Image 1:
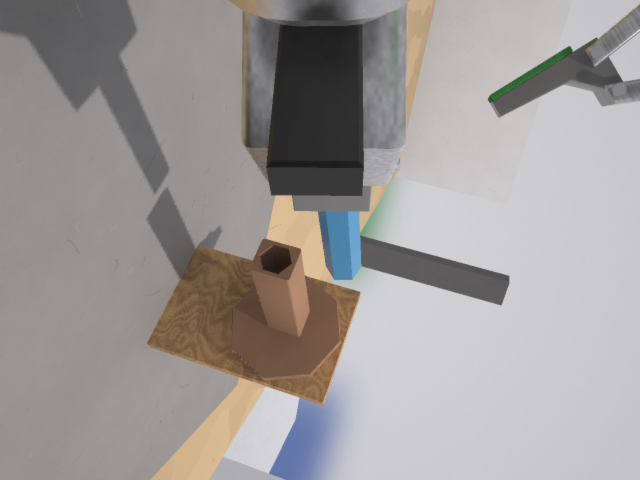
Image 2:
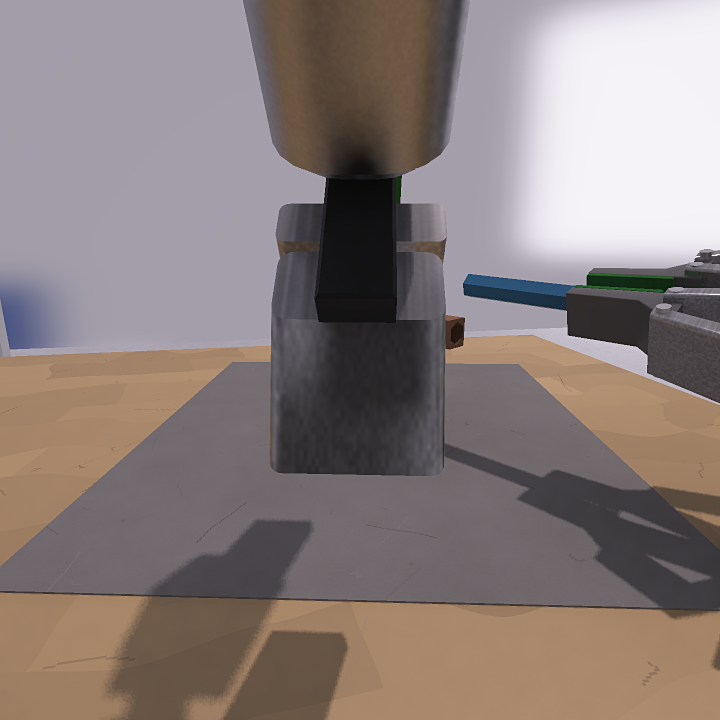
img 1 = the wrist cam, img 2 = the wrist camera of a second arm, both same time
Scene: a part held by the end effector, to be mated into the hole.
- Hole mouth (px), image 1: (275, 259)
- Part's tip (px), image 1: (343, 266)
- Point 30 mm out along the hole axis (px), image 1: (265, 214)
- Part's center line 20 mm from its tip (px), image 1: (340, 236)
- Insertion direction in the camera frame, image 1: [0.04, 0.51, 0.86]
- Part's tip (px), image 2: (469, 285)
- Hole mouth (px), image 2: (456, 333)
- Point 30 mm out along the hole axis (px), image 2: (508, 341)
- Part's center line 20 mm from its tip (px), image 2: (504, 290)
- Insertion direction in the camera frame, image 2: [-0.71, -0.18, 0.68]
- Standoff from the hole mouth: 7 mm
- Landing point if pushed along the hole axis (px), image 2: (457, 284)
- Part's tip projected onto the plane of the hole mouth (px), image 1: (343, 275)
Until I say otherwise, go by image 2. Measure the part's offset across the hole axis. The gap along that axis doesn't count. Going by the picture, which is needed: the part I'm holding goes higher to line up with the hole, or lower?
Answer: lower
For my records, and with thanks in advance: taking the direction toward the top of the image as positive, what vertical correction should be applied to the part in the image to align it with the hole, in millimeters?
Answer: -25 mm
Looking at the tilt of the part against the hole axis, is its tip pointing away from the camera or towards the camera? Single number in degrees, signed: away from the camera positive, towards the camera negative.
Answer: -0.5
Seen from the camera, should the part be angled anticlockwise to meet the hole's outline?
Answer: No
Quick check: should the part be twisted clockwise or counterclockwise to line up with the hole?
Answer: clockwise
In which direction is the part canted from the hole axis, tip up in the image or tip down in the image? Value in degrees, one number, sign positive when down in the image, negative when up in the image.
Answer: -2.3
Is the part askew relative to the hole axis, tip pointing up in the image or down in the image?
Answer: Up
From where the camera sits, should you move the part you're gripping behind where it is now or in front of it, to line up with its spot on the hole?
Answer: Behind
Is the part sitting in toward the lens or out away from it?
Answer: in
